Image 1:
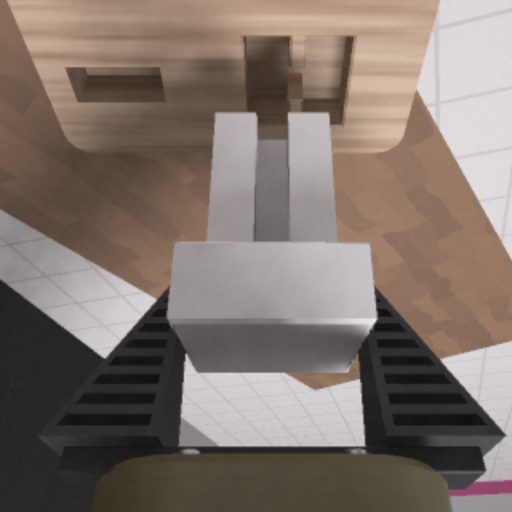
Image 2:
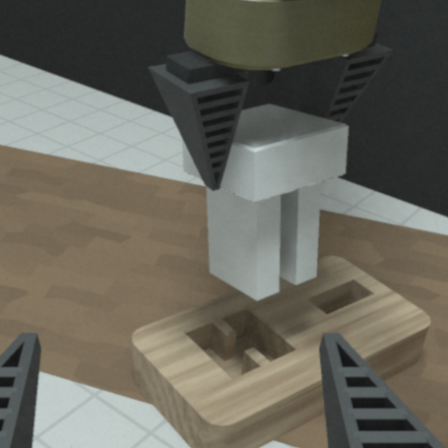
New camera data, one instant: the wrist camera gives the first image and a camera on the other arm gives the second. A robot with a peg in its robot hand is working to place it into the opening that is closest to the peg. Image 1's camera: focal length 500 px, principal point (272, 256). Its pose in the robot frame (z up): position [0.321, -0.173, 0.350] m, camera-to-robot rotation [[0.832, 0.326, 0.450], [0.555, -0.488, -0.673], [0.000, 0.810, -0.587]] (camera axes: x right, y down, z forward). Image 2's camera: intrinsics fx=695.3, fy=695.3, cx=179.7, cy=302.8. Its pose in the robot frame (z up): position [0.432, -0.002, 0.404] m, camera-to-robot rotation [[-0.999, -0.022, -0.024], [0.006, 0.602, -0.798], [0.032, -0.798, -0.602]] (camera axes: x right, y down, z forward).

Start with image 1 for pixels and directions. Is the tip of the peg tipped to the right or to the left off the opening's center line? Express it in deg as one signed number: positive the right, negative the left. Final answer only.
0
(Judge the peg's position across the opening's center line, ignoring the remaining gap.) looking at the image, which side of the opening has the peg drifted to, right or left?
left
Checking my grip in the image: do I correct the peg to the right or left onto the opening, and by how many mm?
Right, 9 mm
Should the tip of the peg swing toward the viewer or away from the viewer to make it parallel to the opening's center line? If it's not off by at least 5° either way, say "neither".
away
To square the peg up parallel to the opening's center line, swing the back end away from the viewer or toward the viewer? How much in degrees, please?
9° toward
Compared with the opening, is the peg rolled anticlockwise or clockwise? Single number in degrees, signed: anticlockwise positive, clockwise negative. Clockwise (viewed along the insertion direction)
0
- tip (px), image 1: (272, 149)
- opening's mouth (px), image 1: (296, 85)
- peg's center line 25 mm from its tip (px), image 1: (272, 211)
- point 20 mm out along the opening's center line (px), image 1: (298, 119)
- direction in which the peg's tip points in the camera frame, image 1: [0.00, -0.89, 0.45]
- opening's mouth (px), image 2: (240, 339)
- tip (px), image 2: (262, 274)
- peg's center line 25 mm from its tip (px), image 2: (262, 225)
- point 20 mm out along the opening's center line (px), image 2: (243, 307)
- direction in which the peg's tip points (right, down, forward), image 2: [0.05, 0.87, 0.49]
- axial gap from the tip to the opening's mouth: 36 mm
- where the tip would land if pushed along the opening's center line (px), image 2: (254, 333)
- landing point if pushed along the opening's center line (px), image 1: (272, 85)
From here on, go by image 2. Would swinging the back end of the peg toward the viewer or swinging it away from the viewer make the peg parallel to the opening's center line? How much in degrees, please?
7° toward
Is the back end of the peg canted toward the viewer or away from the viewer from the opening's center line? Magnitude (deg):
7° away
